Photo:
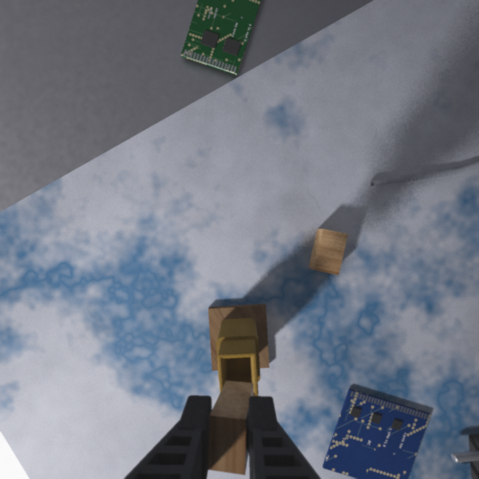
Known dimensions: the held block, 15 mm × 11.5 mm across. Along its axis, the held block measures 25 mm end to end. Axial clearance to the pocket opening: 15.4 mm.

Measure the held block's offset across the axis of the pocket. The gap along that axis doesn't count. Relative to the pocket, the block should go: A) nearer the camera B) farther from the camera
A

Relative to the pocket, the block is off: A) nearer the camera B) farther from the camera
B

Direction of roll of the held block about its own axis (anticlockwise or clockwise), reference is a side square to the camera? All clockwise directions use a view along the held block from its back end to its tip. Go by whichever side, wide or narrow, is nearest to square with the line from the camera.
anticlockwise

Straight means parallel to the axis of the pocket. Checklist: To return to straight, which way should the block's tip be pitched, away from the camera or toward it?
The tip should be pitched 11° toward the camera.

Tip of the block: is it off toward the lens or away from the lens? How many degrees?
Away from the lens, 11°

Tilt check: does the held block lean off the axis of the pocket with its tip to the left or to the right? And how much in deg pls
8° right

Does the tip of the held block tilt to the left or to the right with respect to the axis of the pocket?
right
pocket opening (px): (238, 376)
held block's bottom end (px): (239, 401)
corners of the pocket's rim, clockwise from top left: (223, 359), (250, 358), (252, 392), (225, 393)
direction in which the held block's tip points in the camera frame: [0.15, 0.14, 0.98]
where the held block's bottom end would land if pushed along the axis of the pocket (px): (239, 378)
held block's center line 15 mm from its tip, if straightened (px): (239, 433)
